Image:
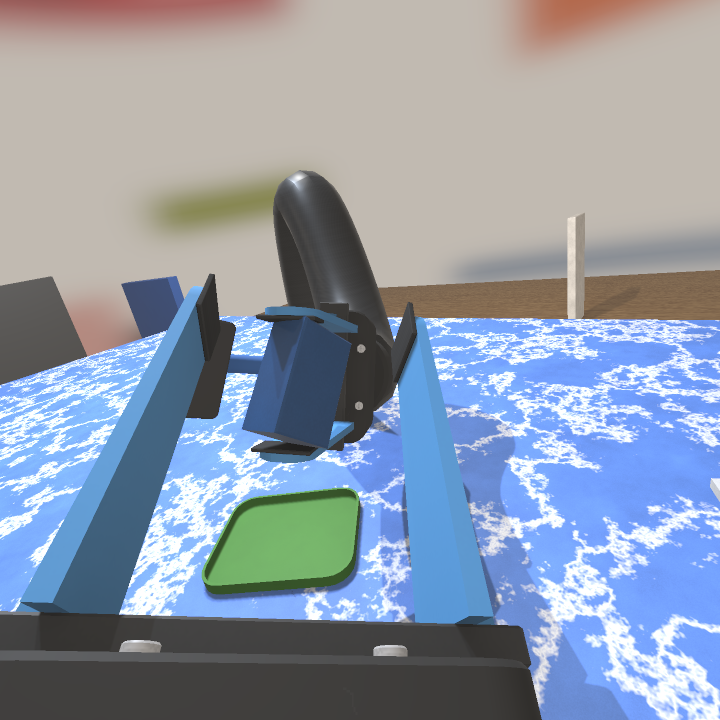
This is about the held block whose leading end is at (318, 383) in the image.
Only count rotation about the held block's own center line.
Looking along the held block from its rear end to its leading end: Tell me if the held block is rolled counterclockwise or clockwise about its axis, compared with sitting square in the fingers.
counterclockwise
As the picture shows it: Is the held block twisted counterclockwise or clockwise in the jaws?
clockwise
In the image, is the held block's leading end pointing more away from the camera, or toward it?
toward
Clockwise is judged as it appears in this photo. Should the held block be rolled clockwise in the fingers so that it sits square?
no
